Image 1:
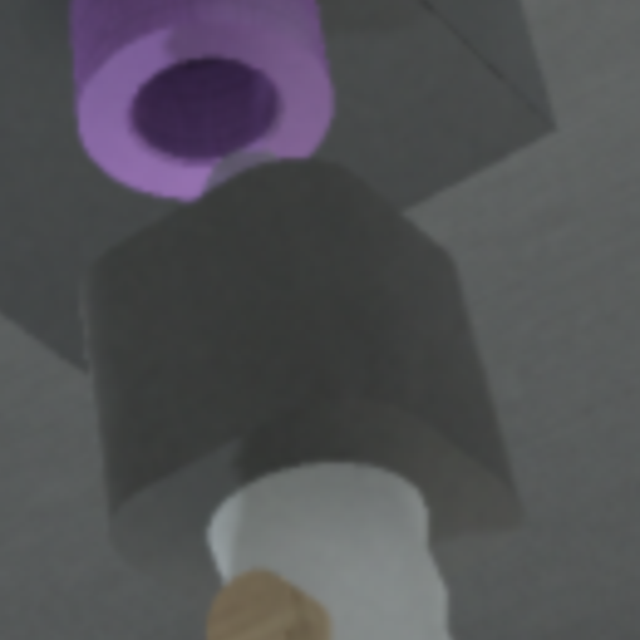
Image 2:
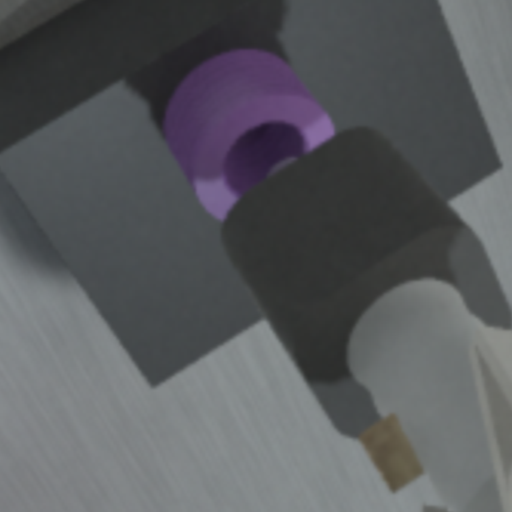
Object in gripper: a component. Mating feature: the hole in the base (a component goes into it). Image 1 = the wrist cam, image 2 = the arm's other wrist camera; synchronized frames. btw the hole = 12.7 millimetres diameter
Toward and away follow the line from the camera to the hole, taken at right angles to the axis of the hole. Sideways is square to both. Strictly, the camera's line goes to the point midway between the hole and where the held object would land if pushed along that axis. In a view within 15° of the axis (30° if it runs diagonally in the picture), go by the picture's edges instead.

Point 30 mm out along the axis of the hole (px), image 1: (242, 398)

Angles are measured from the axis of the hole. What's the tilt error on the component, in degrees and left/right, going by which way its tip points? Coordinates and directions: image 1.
2° left
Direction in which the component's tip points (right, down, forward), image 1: [-0.05, -0.68, 0.73]
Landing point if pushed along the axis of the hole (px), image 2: (264, 144)
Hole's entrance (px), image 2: (266, 161)
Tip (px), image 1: (248, 176)
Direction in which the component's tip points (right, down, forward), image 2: [-0.37, -0.41, 0.83]
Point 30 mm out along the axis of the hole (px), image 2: (359, 295)
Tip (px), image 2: (287, 178)
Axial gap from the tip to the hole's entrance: 8 mm
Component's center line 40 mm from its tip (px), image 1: (331, 601)

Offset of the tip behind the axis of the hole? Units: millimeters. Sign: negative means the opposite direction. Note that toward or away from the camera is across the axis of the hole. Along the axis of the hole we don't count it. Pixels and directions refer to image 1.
-1
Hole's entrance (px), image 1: (205, 113)
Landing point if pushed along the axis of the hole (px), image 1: (237, 102)

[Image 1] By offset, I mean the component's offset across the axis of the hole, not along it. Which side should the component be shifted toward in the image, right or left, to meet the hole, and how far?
Left, 3 mm

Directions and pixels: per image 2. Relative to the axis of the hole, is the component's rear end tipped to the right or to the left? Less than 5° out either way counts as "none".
none

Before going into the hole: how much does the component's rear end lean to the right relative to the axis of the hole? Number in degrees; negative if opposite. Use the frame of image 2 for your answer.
1
